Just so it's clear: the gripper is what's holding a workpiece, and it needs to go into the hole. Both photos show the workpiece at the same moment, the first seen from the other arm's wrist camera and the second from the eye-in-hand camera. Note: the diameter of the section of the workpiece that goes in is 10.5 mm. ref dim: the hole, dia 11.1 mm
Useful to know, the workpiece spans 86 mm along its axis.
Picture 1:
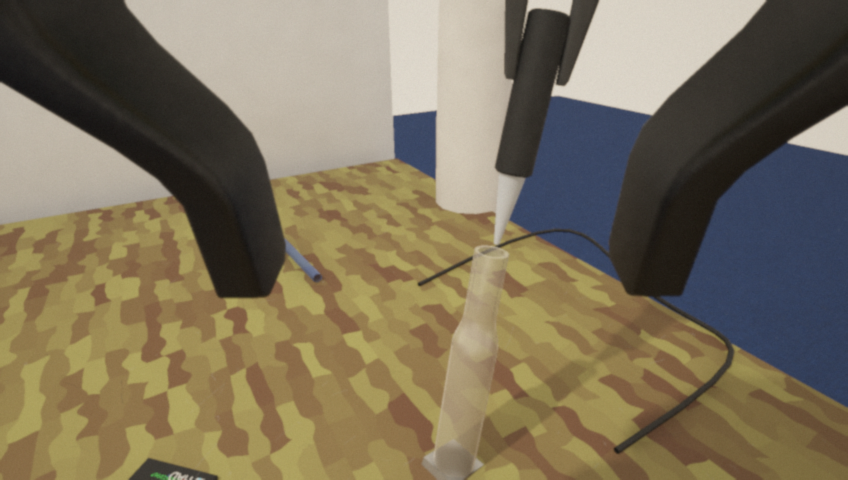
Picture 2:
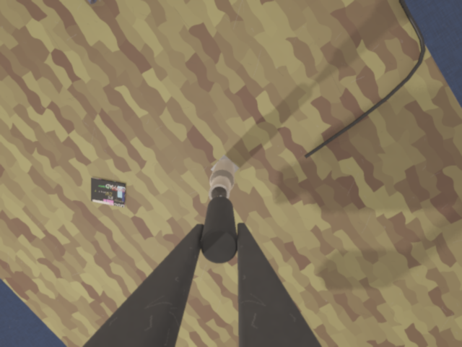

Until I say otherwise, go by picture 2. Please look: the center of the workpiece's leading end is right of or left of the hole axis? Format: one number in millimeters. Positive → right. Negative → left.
1.2

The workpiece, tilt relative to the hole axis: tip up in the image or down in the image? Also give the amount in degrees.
down, 1 degree

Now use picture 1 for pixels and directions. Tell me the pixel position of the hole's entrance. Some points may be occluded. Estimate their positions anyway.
(491,251)

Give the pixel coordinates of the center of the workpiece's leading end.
(496,243)

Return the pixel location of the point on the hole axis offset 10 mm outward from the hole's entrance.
(495,228)

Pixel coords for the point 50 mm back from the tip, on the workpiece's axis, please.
(525,117)

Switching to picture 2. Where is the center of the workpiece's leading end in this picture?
(220,196)

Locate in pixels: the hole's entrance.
(219,194)

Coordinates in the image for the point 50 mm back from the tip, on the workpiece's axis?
(220,219)

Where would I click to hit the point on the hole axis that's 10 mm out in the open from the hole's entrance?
(218,198)

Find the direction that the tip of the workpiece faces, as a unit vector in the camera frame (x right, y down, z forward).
[-0.03, -0.14, 0.99]

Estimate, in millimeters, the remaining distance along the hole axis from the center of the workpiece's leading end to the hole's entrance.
4.1 mm

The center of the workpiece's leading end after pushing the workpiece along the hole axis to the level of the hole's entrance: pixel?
(220,195)

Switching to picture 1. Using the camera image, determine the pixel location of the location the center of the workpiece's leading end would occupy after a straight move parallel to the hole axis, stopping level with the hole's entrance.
(494,252)

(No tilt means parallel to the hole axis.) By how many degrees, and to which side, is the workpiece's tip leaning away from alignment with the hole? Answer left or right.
2 degrees, left

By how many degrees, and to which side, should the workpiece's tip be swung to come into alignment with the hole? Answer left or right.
2 degrees, right

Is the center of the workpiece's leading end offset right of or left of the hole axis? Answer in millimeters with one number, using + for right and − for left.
1.3

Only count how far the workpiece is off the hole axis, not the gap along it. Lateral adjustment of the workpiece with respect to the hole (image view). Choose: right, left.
Left
